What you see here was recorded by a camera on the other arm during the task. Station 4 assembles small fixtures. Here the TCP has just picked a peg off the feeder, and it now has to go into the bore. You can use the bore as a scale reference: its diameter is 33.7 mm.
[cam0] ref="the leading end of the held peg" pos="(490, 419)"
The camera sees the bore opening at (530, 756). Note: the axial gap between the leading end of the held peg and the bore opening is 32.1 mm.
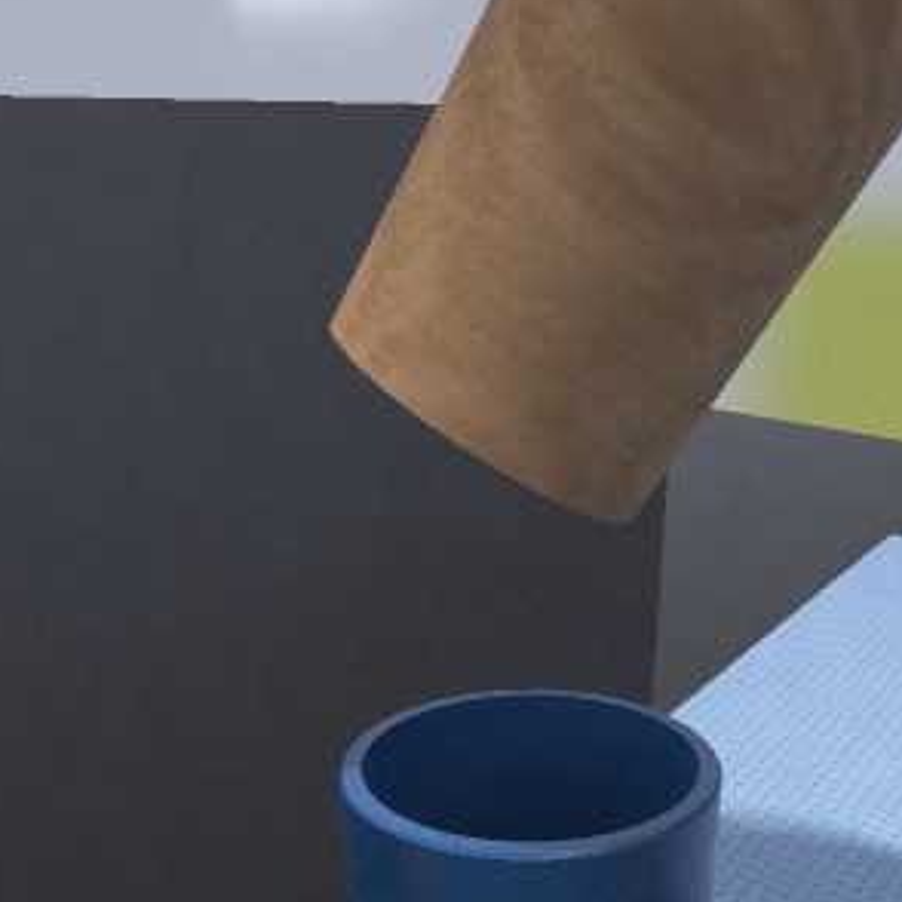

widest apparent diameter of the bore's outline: 338 px
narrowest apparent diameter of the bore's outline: 147 px
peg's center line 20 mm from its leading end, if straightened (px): (485, 169)
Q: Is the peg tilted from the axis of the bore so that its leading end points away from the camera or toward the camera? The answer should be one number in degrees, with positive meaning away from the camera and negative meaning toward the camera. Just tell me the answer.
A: 7
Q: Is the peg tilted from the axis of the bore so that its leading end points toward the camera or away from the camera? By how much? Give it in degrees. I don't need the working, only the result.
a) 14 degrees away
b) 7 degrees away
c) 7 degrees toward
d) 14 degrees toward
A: b
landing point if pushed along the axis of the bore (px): (496, 739)
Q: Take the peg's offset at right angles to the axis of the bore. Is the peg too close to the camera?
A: No.
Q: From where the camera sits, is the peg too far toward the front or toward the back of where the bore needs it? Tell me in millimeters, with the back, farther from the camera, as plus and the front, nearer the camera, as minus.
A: +4.1 mm
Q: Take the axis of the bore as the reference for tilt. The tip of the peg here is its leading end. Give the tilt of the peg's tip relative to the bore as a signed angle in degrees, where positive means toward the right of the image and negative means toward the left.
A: -32°
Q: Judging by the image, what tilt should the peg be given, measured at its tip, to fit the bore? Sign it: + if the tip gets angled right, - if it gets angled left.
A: 32°
